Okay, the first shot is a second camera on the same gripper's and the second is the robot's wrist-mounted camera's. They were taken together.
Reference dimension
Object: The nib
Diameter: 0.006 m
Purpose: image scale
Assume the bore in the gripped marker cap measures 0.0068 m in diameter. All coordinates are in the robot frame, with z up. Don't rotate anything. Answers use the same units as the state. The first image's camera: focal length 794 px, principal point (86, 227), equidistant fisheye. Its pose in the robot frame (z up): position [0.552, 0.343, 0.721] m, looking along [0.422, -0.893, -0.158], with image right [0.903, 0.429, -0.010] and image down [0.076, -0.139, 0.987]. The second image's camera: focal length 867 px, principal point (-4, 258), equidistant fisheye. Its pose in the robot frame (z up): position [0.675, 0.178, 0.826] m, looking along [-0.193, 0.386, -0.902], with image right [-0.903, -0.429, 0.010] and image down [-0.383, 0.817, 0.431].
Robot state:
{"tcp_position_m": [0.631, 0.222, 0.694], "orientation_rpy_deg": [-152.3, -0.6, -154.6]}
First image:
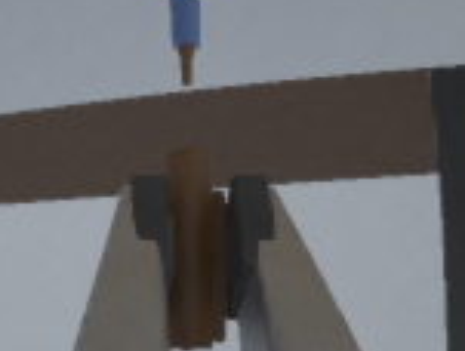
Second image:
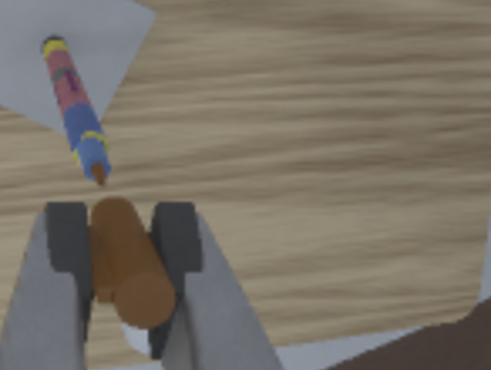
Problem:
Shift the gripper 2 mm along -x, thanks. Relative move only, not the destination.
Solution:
[-0.002, 0.000, 0.000]
